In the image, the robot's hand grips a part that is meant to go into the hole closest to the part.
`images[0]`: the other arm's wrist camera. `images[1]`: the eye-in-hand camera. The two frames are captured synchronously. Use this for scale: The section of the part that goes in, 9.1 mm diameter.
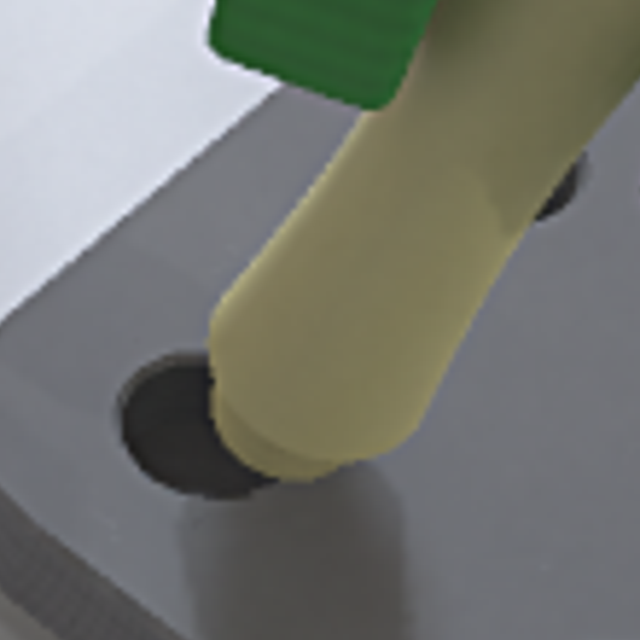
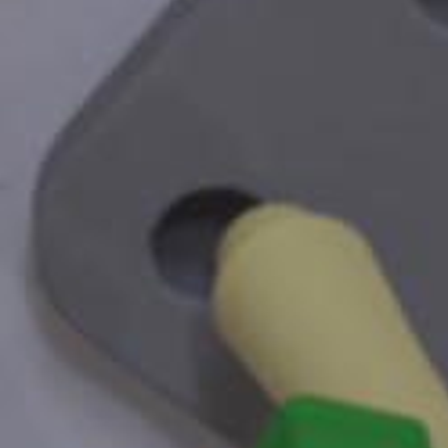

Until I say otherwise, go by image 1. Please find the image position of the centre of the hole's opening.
[206, 424]
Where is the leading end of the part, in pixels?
[281, 418]
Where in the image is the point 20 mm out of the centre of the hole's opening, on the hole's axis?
[250, 216]
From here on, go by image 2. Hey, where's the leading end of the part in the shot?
[268, 250]
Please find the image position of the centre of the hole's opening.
[214, 248]
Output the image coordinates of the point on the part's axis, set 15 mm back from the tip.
[327, 341]
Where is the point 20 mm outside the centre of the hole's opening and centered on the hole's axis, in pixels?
[242, 355]
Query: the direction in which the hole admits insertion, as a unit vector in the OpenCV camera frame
[0.03, -0.49, 0.87]
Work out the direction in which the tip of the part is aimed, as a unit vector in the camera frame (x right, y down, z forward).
[-0.15, -0.56, 0.81]
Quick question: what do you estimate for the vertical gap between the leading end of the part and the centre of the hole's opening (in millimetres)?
1
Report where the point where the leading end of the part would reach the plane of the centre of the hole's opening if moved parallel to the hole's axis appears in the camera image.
[267, 245]
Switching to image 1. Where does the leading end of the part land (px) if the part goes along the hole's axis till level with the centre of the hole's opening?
[279, 426]
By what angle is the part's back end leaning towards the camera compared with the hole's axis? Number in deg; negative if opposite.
3.4
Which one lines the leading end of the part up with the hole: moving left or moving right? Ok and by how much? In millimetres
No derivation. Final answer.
4 mm left
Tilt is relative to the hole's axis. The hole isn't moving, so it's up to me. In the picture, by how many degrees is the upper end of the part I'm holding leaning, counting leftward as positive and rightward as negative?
-10.8°
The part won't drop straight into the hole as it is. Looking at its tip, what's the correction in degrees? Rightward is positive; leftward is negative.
+10.8°
